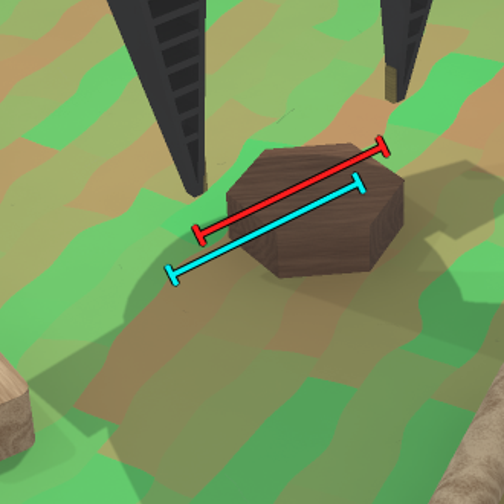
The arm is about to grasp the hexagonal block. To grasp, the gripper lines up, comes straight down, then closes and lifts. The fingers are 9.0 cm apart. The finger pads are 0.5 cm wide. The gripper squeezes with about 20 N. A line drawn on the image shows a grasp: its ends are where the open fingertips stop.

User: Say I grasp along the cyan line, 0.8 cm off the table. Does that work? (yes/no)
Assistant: no
